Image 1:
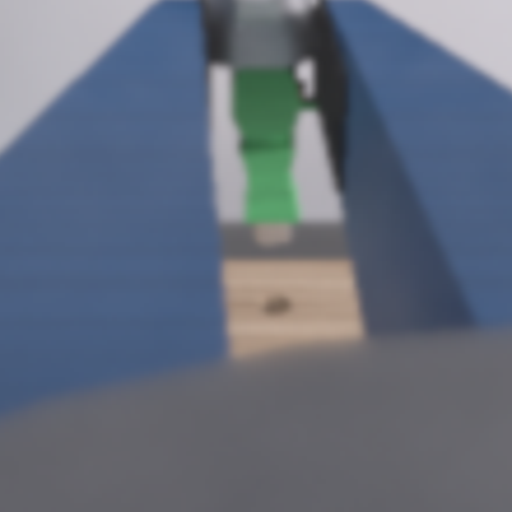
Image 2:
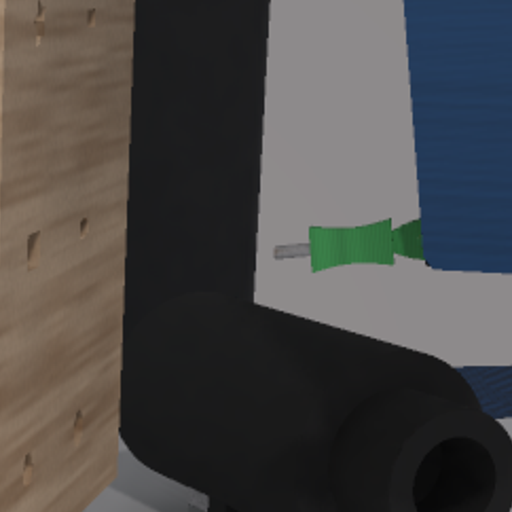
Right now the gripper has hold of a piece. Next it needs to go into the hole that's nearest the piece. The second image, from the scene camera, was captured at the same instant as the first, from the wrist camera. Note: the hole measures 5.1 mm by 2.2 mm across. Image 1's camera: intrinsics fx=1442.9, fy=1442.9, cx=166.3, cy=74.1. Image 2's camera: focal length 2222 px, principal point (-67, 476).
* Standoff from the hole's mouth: 25 mm
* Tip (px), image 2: (274, 252)

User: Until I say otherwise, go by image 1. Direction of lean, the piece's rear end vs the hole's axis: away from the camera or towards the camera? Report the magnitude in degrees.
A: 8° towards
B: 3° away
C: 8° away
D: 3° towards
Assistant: A

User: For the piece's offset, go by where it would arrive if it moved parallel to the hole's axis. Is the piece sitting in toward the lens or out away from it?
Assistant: out

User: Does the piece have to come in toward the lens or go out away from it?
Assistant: in

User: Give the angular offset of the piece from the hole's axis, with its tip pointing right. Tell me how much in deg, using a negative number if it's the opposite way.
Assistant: 4
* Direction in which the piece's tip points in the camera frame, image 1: [0.08, 0.85, 0.52]
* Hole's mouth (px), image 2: (84, 227)
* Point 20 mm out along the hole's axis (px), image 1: (294, 286)
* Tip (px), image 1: (273, 239)
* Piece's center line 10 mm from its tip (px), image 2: (351, 245)
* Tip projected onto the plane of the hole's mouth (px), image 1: (267, 410)

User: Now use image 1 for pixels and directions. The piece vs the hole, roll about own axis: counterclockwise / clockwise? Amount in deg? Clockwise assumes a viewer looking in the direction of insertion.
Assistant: Unclear from this view: somewhere between 18° clockwise and 13° counterclockwise. I'd look again from closer, or from another side.

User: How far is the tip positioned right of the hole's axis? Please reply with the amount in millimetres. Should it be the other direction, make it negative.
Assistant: -3
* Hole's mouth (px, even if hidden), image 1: (289, 421)
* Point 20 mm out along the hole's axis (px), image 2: (233, 235)
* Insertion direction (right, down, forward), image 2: [-0.96, -0.08, 0.28]

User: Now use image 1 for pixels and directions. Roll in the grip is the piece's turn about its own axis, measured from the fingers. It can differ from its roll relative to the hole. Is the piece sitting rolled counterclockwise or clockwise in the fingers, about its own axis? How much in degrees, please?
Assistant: Hard to tell from this view: somewhere between 25° clockwise and 6° counterclockwise. A closer look or another angle would help.
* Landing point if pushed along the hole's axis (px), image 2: (88, 242)
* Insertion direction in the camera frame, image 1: [0.00, 0.92, 0.40]

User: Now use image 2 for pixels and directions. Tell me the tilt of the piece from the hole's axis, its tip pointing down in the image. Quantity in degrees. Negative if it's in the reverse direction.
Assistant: 8

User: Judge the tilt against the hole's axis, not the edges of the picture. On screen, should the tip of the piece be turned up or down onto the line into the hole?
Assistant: up

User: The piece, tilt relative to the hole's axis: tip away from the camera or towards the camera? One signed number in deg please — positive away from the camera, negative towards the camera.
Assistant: -4
